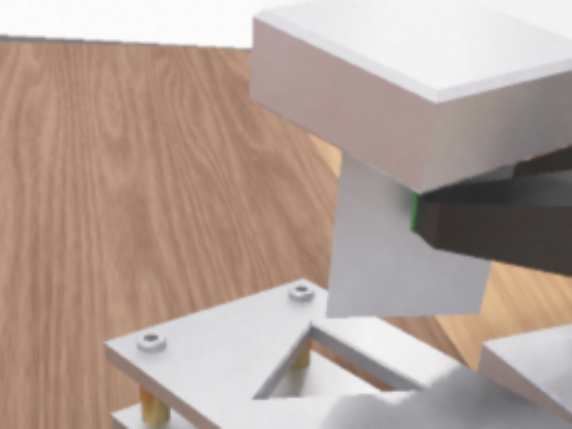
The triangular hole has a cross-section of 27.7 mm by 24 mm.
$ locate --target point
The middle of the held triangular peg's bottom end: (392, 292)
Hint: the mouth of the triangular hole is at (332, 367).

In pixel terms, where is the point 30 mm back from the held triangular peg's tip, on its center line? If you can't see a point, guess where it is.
(422, 99)
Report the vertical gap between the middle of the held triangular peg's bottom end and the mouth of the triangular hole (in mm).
11.4 mm
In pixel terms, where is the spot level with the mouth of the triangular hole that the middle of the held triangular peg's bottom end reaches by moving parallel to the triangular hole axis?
(384, 355)
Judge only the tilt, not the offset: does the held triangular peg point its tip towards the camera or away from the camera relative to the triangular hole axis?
away
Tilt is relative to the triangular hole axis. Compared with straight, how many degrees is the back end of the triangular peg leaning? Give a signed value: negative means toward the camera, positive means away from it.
-5°
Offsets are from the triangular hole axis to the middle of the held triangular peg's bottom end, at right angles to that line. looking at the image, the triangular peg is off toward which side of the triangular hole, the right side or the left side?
the right side
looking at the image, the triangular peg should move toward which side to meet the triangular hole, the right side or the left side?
the left side
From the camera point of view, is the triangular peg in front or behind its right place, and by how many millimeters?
Behind, 5.9 mm
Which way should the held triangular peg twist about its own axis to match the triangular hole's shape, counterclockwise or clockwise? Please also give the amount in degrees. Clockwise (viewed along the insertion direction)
counterclockwise, 1°
